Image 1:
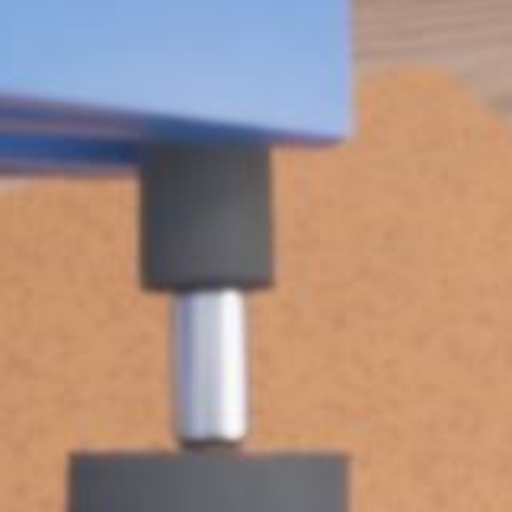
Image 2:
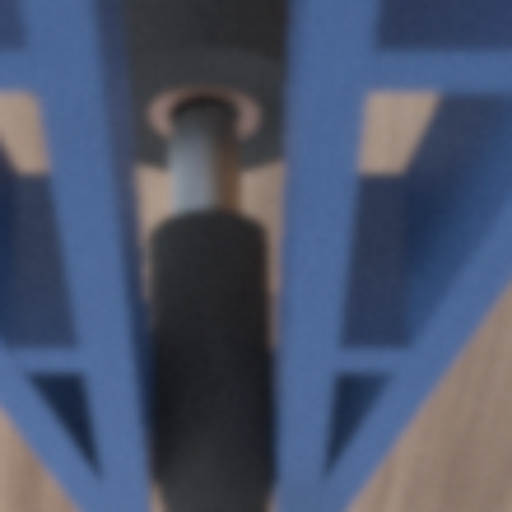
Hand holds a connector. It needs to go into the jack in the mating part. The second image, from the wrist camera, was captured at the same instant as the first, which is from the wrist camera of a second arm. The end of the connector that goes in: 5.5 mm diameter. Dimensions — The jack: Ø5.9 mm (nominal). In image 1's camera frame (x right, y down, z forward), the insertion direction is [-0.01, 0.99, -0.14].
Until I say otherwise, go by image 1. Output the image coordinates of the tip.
[211, 448]
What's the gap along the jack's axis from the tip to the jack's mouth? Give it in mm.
0 mm
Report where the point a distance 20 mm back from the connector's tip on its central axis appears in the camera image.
[205, 160]
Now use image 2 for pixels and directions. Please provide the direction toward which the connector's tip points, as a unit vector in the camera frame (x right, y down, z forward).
[-0.03, -0.94, 0.35]
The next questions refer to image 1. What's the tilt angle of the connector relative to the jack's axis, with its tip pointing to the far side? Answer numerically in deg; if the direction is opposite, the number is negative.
-1
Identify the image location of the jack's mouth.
[211, 452]
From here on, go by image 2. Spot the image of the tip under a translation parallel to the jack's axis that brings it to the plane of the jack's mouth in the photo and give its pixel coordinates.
[204, 115]
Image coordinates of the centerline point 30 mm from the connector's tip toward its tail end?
[214, 465]
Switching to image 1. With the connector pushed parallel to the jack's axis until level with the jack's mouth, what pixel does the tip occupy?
[210, 452]
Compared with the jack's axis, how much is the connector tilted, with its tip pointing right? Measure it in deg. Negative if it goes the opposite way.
+3
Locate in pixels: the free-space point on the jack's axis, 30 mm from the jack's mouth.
[221, 24]
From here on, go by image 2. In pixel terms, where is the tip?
[204, 117]
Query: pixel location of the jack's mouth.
[204, 115]
